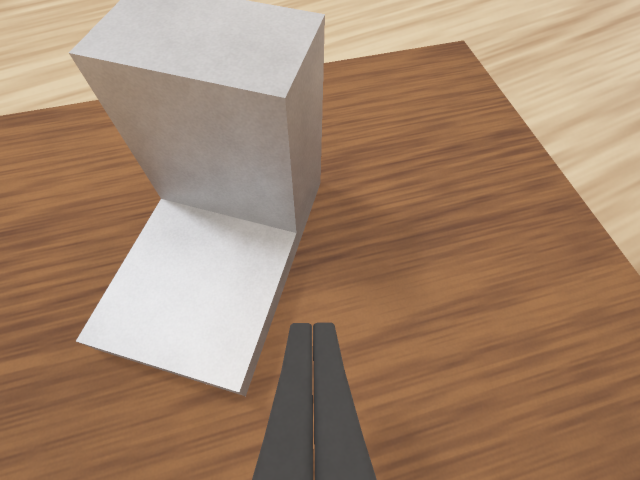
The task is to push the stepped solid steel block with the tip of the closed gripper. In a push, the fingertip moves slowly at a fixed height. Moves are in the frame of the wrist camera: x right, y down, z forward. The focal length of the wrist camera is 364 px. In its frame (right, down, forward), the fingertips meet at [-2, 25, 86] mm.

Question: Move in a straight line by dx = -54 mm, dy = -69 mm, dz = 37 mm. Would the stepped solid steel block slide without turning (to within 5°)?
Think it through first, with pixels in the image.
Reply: The push goes from [312, 347] to [155, 110].
In the image, it goes mostly up.
The center of mass is at [224, 171]. Projected to the push's height, it's at [217, 149].
The push's line passes left of the center of mass.
Pushing up, left of the center of mass, turns it clockwise.
Answer: No

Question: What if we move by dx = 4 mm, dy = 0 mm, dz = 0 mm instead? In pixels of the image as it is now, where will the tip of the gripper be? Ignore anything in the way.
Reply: [327, 347]

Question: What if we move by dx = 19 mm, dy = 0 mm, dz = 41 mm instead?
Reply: [370, 312]

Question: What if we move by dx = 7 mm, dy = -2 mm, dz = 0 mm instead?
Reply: [342, 338]

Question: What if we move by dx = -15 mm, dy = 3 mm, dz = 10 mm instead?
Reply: [256, 347]

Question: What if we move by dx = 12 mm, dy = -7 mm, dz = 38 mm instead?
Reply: [351, 294]
